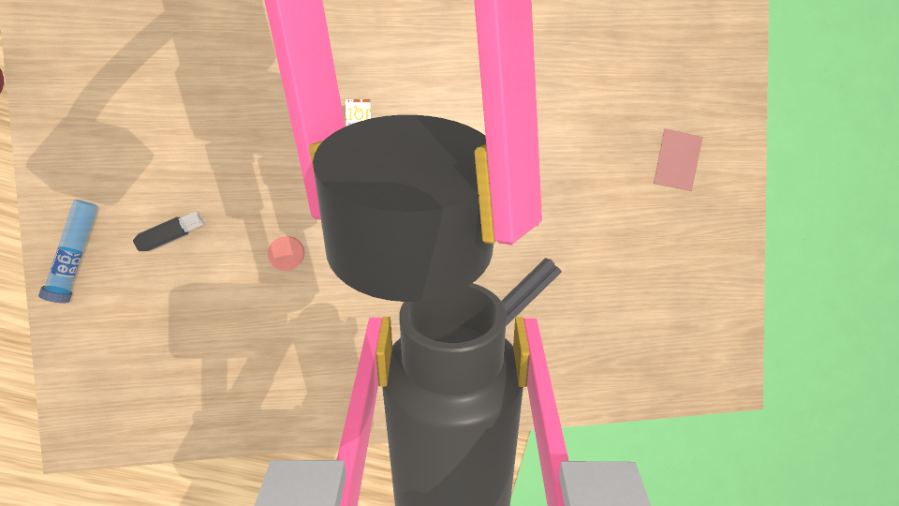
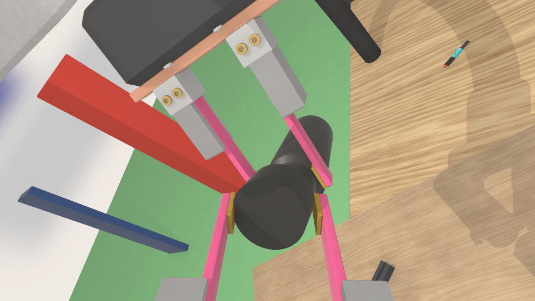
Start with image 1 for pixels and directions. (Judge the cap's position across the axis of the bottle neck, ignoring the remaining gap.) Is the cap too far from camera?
No
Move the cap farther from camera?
Yes
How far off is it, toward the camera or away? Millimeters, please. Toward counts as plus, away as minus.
+13.0 mm
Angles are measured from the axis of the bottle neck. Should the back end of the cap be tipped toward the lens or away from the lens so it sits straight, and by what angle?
Away from the lens, 5°
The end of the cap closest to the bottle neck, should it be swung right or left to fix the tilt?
It should be swung right.
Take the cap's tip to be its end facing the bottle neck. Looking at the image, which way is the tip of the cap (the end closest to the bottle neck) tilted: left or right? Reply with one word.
left
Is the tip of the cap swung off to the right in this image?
No.
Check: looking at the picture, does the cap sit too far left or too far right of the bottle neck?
Too far left
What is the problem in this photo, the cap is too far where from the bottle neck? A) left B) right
A
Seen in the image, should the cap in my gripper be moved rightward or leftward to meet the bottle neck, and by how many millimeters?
Rightward, 9.0 mm
